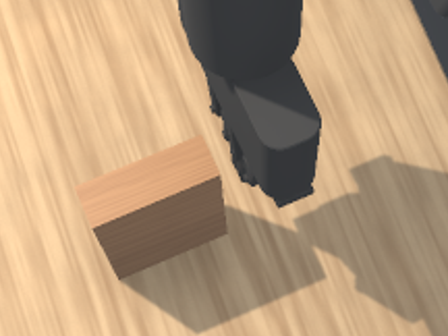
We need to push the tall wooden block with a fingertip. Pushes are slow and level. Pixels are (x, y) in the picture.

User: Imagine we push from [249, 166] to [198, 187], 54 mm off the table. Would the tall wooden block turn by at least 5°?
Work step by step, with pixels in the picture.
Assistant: In the picture, it goes mostly left.
The center of mass is at [157, 212]. Projected to the push's height, it's at [155, 205].
The push's line passes through the center of mass.
Pushing left, through the center of mass, slides it with almost no turn.
Answer: No
